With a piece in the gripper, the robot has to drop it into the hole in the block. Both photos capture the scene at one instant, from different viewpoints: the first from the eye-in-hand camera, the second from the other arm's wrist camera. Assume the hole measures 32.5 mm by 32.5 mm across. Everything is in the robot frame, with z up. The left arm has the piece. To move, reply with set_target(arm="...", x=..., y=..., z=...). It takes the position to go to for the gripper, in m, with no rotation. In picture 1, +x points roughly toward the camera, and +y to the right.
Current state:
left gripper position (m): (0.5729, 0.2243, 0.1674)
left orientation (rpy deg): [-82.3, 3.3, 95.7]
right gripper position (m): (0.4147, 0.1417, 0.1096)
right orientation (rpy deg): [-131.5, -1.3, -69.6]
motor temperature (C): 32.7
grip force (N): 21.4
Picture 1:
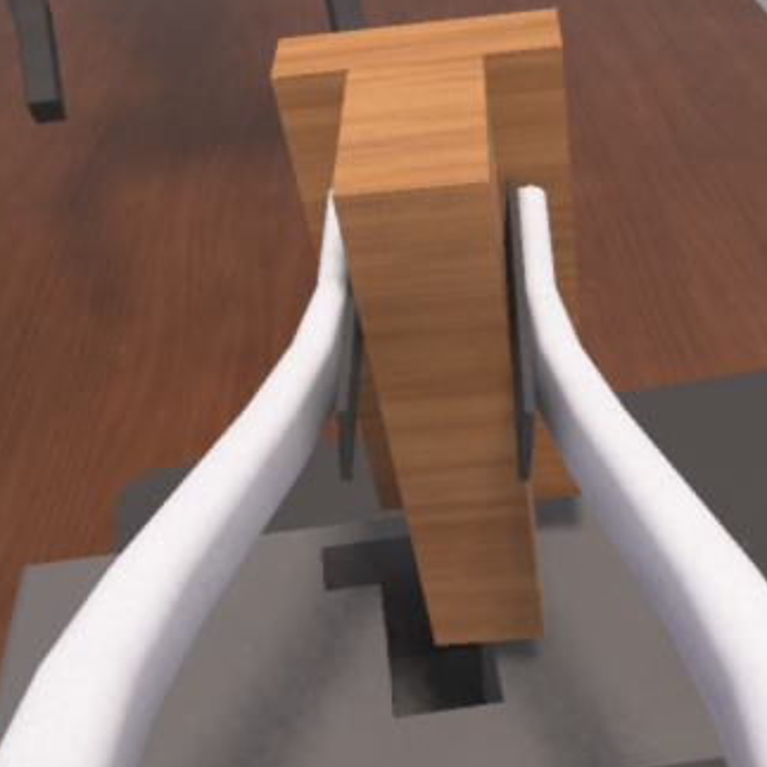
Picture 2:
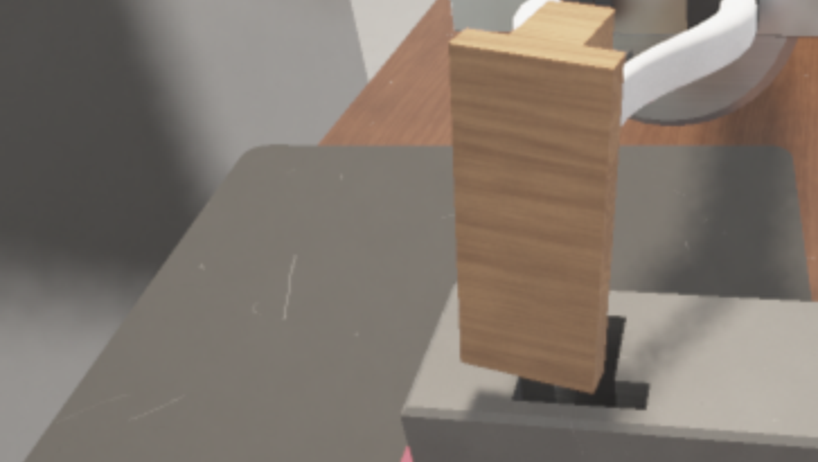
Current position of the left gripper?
(0.5729, 0.2243, 0.1674)

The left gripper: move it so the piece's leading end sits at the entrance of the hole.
set_target(arm="left", x=0.5785, y=0.2167, z=0.1578)

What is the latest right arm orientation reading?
[-131.5, -1.3, -69.6]

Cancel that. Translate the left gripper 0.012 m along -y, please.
set_target(arm="left", x=0.5729, y=0.2123, z=0.1674)
